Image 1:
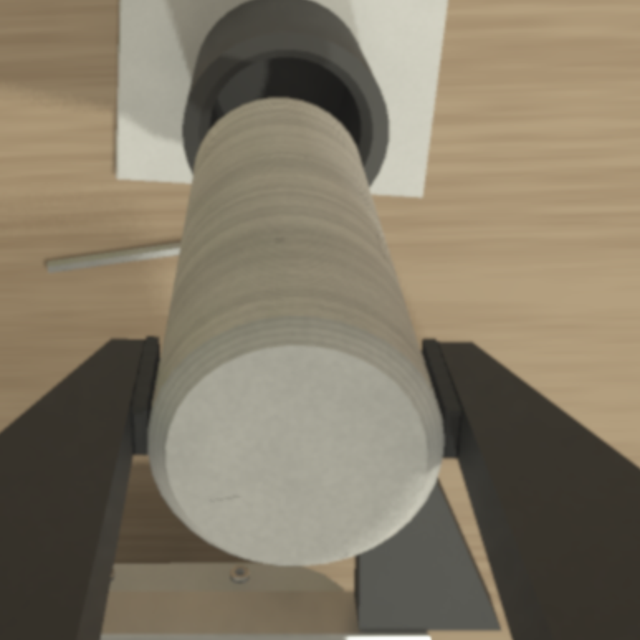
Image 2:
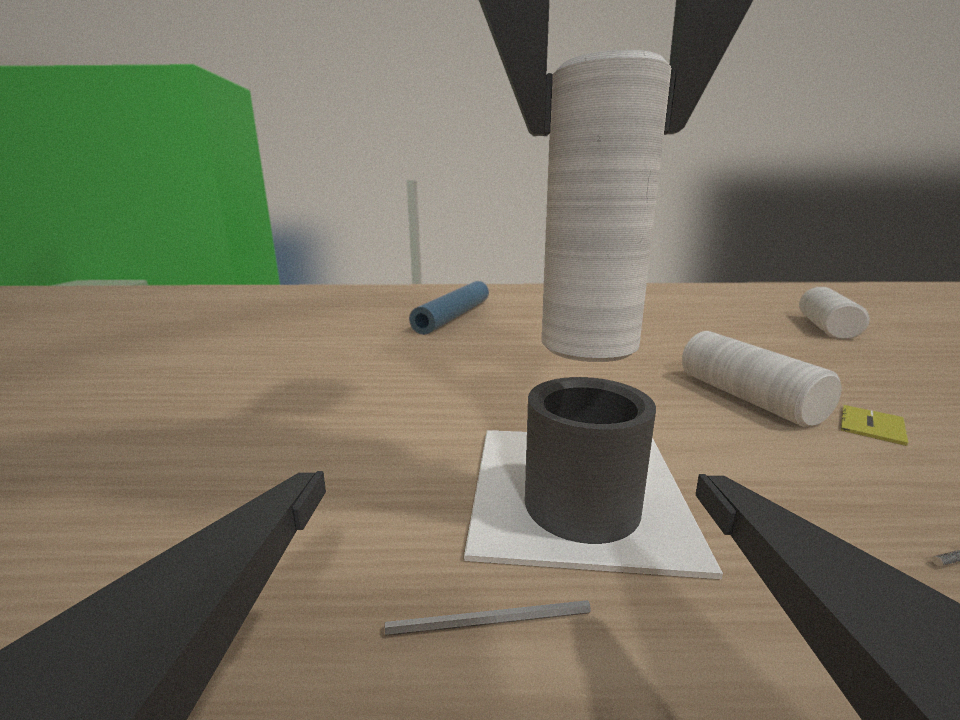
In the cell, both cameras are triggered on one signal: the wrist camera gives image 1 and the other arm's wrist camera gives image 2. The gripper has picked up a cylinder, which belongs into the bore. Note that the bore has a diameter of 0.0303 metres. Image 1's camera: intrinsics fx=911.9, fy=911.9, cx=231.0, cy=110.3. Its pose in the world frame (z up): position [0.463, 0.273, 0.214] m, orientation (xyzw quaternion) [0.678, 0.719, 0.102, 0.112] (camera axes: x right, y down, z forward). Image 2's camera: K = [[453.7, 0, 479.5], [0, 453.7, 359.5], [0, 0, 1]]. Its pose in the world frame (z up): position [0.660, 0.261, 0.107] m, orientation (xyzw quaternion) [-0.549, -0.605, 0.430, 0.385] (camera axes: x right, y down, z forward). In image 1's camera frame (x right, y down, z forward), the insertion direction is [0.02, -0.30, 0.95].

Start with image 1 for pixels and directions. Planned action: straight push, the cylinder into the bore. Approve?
Not yet. Shift the cylinder 2.2 mm to the right and 1.2 mm nearer to the camera. Then slide it straight in.
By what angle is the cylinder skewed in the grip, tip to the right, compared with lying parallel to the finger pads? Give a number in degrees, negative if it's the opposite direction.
0.1
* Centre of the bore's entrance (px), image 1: [285, 134]
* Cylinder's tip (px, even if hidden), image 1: [277, 174]
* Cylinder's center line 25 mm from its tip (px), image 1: [281, 234]
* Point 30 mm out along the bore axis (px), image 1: [291, 192]
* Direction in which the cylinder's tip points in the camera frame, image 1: [0.02, -0.30, 0.95]
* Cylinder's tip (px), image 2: [588, 348]
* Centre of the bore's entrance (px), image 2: [590, 399]
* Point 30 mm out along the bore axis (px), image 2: [597, 310]
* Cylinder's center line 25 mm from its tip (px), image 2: [594, 267]
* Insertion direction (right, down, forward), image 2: [0.01, 0.94, 0.33]
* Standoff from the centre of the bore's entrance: 18.2 mm
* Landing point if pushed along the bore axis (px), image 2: [584, 401]
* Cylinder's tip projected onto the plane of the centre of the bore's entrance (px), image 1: [274, 140]
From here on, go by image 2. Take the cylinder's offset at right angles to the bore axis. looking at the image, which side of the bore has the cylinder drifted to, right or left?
left
